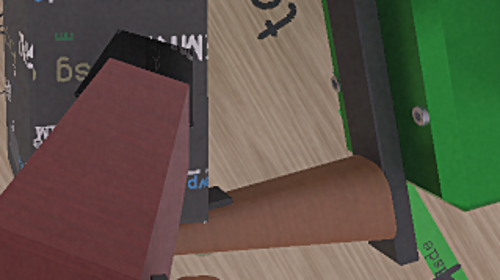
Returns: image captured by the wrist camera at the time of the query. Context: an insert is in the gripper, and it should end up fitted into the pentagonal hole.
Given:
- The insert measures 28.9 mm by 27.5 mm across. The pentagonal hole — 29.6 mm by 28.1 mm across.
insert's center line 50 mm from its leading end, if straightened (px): [196, 191]
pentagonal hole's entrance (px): [139, 90]
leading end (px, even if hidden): [132, 122]
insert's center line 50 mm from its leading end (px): [102, 187]
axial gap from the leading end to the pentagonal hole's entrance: 12.1 mm

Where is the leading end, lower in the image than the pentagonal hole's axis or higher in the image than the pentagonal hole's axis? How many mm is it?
lower, 4.5 mm

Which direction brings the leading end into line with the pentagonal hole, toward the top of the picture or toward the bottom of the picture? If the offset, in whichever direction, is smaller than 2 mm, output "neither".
up
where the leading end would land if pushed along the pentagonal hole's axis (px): [121, 110]

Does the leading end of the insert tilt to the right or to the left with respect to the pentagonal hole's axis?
right

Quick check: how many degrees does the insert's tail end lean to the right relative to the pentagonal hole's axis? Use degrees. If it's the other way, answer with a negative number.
-18
